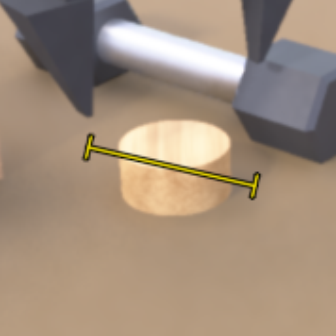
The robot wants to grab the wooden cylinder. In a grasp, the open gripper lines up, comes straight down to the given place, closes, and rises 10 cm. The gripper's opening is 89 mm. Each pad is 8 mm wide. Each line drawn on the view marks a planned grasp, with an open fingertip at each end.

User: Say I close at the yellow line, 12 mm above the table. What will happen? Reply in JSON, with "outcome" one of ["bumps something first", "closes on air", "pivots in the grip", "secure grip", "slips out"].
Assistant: {"outcome": "secure grip"}
